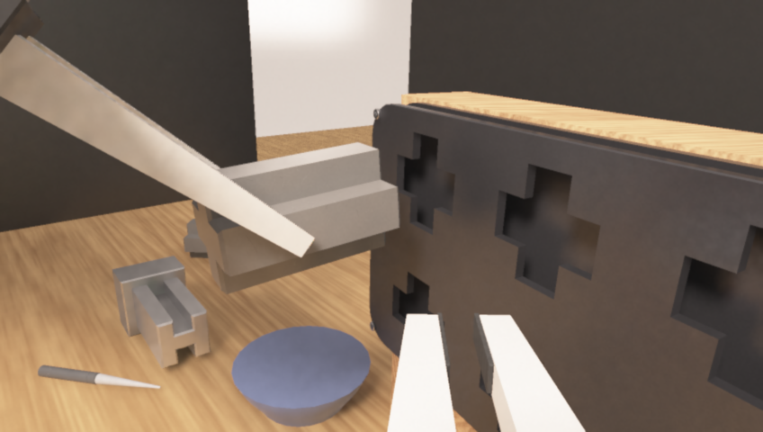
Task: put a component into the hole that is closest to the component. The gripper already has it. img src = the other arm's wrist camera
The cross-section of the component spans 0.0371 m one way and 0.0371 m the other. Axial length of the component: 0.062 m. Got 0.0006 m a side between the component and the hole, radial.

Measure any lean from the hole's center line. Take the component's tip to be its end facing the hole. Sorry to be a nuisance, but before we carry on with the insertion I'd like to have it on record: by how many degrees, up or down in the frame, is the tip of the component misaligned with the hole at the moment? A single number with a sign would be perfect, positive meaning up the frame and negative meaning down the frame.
+5°
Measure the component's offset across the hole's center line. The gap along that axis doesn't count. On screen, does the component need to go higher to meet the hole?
Yes
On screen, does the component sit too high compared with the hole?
No
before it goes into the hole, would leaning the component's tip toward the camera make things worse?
yes
